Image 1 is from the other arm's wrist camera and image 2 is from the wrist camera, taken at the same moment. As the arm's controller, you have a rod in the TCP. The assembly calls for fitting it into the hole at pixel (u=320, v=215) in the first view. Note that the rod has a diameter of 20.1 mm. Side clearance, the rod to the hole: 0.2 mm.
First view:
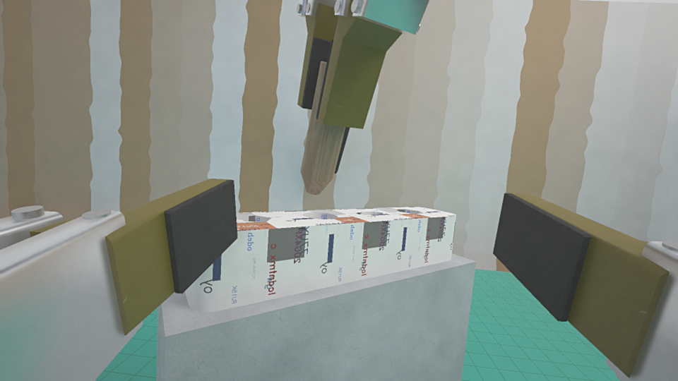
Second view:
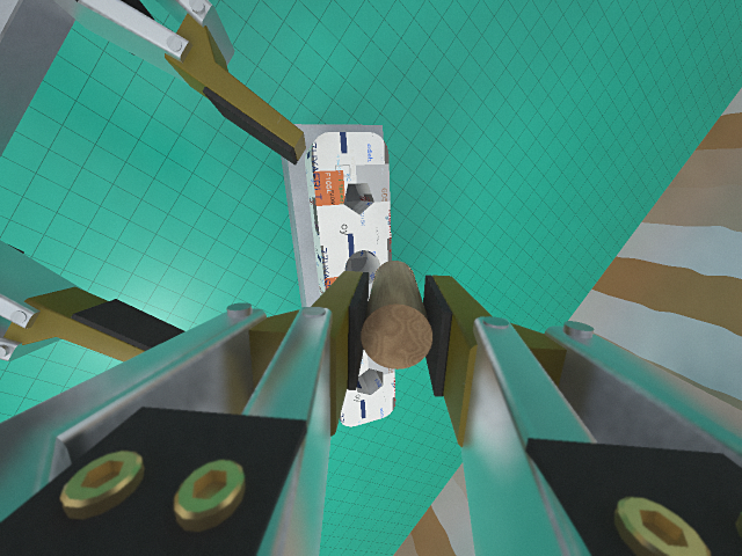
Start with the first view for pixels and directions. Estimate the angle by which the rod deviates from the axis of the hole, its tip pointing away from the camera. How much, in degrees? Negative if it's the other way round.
20

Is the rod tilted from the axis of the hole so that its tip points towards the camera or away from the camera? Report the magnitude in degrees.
20 degrees away

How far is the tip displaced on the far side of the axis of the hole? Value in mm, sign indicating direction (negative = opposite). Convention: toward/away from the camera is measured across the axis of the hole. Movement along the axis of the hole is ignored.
12.6

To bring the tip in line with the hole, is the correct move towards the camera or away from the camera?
Towards

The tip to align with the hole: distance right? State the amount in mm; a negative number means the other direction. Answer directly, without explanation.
5.1

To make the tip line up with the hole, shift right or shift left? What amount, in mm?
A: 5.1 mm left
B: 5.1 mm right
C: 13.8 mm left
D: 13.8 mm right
B

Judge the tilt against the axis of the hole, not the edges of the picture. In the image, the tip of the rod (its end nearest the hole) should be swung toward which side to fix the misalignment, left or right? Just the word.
right

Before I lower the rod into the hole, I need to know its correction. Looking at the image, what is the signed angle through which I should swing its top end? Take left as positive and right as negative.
8°
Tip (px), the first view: (313, 191)
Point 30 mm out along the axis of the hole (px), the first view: (323, 163)
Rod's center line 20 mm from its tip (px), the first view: (319, 161)
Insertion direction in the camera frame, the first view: [-0.08, 0.99, 0.09]
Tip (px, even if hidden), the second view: (394, 274)
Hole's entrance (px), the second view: (363, 268)
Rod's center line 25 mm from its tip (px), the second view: (394, 288)
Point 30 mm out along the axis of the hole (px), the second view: (381, 284)
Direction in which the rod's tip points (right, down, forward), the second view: [0.07, -0.26, 0.96]
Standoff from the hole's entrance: 12.6 mm
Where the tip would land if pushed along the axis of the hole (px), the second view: (385, 268)
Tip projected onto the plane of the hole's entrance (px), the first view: (311, 211)

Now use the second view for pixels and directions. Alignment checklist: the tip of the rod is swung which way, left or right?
right

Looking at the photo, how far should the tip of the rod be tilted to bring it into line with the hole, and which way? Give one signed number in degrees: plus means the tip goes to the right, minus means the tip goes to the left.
-22°
